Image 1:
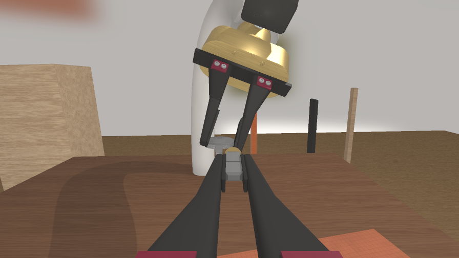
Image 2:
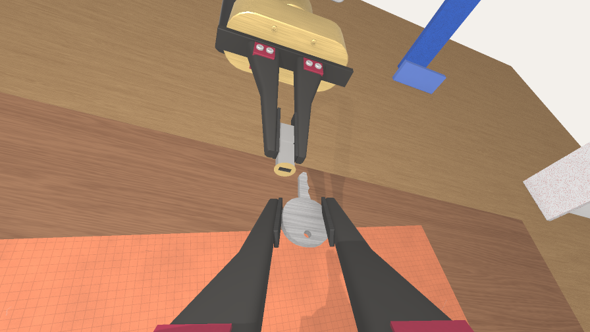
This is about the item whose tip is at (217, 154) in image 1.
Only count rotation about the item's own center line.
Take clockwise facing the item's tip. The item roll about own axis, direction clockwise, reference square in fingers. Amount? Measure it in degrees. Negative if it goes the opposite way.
-20
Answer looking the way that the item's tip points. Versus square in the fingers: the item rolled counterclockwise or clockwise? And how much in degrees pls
20 degrees clockwise
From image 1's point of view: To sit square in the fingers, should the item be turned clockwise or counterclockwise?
Clockwise
